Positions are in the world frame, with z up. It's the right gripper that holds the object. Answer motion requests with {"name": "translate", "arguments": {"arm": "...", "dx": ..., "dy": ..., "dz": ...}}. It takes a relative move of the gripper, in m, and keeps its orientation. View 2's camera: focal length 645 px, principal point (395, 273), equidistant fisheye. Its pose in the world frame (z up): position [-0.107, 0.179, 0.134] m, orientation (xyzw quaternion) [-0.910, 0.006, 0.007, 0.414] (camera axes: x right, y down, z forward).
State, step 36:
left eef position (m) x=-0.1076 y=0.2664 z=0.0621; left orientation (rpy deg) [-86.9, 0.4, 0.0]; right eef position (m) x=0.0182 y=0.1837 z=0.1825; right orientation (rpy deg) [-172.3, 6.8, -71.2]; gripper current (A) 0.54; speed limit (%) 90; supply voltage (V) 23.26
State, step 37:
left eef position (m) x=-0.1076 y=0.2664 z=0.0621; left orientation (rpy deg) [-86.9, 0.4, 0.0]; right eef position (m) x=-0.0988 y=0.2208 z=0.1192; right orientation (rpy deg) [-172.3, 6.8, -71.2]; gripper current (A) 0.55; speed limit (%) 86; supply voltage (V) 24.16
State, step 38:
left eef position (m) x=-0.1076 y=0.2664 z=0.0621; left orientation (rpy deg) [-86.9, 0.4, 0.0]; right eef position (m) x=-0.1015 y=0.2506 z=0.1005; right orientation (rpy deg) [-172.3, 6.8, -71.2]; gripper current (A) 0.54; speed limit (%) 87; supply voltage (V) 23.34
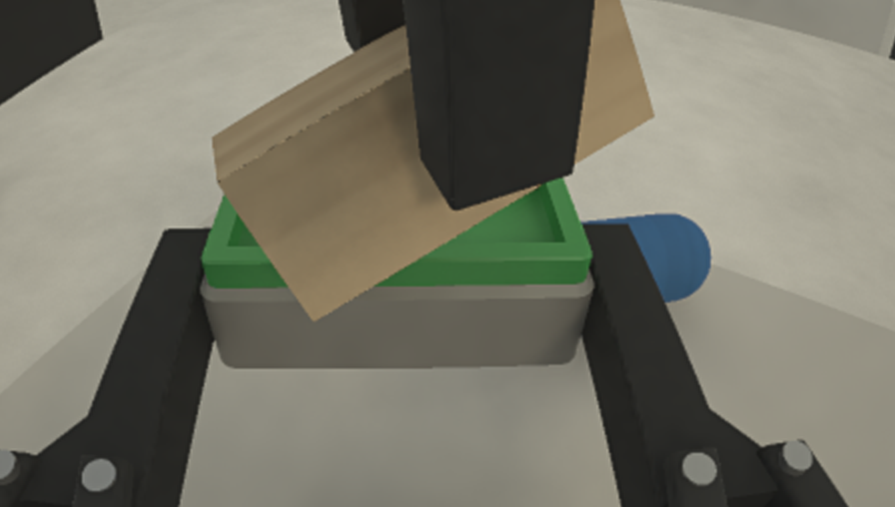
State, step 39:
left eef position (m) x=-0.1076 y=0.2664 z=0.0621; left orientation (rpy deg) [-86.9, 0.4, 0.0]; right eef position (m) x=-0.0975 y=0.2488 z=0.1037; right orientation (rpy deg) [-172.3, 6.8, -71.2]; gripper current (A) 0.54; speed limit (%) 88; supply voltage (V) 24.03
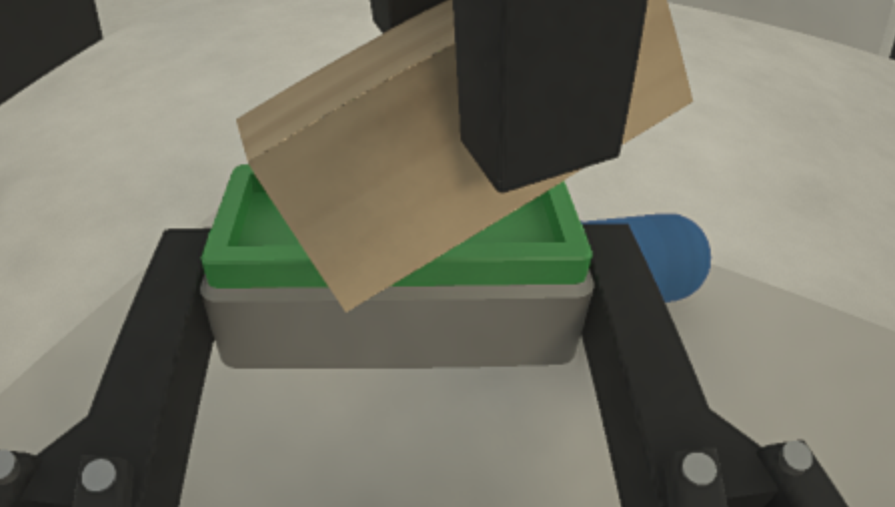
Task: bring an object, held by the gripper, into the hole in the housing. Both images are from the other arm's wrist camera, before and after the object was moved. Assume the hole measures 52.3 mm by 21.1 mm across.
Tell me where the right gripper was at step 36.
x=0.0182 y=0.1837 z=0.1825
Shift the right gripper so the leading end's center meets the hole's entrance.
{"name": "translate", "arguments": {"arm": "right", "dx": -0.0131, "dy": 0.0194, "dz": -0.0179}}
